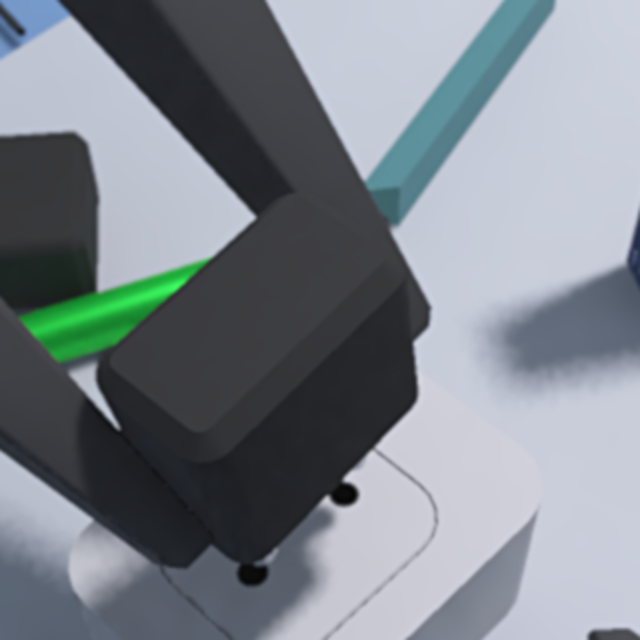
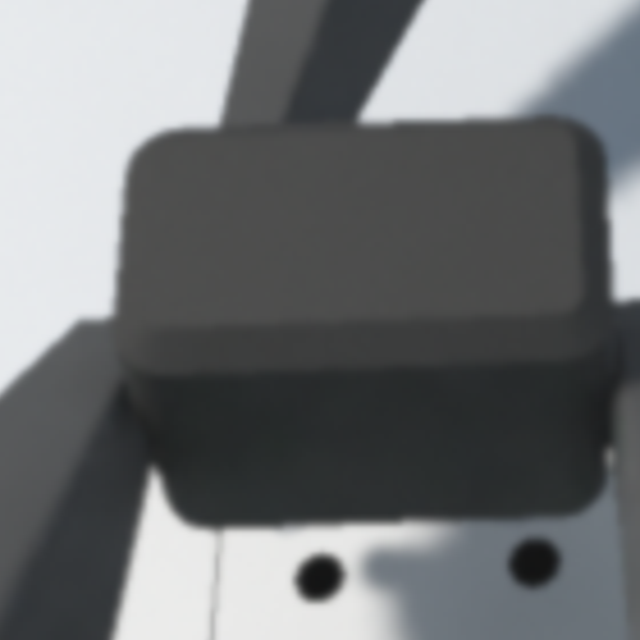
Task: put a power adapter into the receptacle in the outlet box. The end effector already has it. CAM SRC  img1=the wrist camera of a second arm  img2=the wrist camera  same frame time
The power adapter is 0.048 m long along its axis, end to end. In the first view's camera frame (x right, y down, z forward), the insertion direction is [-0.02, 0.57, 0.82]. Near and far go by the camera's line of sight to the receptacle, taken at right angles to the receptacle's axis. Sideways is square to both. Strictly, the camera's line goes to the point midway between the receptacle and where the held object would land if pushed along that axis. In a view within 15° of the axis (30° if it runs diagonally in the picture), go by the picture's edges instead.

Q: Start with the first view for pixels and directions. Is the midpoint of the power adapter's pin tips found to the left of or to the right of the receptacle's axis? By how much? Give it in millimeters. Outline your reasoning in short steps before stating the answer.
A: Tip at (308, 505), receptacle at (299, 532)
Gap along the axis ≈ 9.0 mm
Pushed straight in, it lands at (309, 538)
Its miss has a component of 10.3 px to the right
Scale that way ≈ 6.75 px/mm
Offset = 10.3 / 6.75 = 1.5 mm
Answer: 1.5 mm right

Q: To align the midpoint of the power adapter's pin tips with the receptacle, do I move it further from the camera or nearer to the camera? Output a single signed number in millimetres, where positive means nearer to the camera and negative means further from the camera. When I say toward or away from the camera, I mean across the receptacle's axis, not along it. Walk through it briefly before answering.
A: The first view: tip at (308, 505), receptacle at (299, 532)
The second view: tip at (401, 510), receptacle at (426, 570)
Let g be the gap along the axis, d the offset away from the first view's camera, and s the offset to the right in the first view
s ≈ 1.5 mm
In the first view it looks 3.8 mm out along the axis: 0.52 g + 0.85 d - 0.01 s = 3.8
In the second view it looks 5.4 mm out along the axis: 0.42 g - 0.33 d + 0.85 s = 5.4
Solving: g = 9.0 mm, d = -1.0 mm
Answer: -1.0

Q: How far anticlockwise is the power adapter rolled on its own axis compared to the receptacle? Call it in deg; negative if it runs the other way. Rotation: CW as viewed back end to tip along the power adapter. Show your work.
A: Across its tip, its midline runs from (251, 563) to (362, 449)
Matched to the receptacle, that would run from (250, 561) to (364, 451)
So it's rolled about 2° anticlockwise
Answer: 2

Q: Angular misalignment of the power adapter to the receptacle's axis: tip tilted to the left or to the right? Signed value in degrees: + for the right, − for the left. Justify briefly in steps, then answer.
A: Tip at (308, 505)
30 mm back along its center line: (275, 395)
If it were straight, that would be at (301, 372)
The difference has a component of 27.2 px to the left
At about 8.25 px/mm, that's 27.2 / 8.25 = 3.3 mm
Its back end leans asin(3.3 / 30) = 6° that way, so its tip points to the right
Answer: 6

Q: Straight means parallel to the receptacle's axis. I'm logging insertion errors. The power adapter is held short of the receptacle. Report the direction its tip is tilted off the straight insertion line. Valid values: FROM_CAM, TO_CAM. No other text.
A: FROM_CAM

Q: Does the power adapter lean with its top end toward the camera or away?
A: toward
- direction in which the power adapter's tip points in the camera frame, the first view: [0.08, 0.47, 0.88]
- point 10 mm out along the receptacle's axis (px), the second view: (403, 525)
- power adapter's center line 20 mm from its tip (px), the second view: (387, 405)
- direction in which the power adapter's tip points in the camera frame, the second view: [-0.01, 0.59, 0.80]
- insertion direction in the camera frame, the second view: [0.14, 0.58, 0.80]
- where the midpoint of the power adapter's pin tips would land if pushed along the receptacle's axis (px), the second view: (422, 551)
